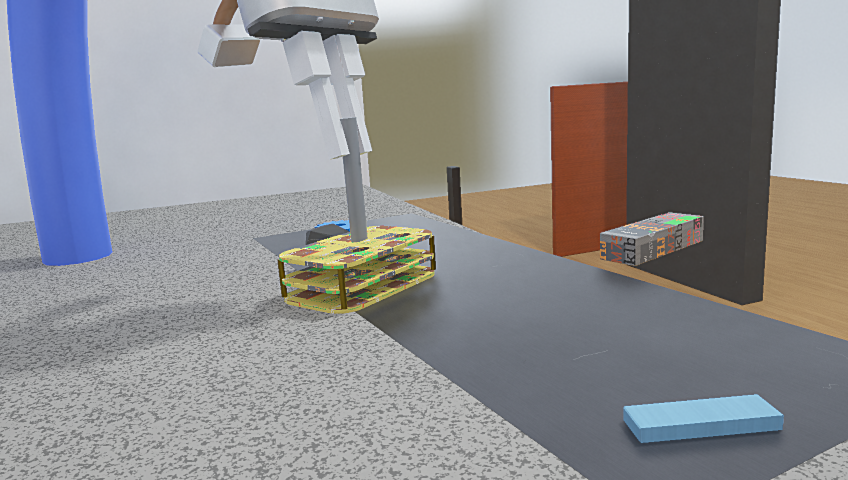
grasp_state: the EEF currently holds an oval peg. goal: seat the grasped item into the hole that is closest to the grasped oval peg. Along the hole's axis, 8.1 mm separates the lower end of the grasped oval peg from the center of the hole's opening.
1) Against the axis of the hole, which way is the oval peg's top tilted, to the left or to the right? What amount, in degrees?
left, 0.6°

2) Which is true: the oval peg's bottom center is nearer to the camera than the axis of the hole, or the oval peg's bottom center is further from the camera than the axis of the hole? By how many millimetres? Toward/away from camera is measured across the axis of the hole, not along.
Can't tell exactly from this view: probably between 11 mm nearer and 5 mm further. A closer look or another angle would help.

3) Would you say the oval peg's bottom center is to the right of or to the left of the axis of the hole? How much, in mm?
0 mm
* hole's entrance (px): [360, 249]
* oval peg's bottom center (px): [359, 239]
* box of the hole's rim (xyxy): [350, 246, 369, 252]
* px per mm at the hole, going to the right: 1.2
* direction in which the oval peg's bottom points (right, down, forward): [0.07, 0.96, 0.25]
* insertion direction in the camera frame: [0.06, 0.97, 0.22]
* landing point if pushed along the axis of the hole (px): [360, 249]
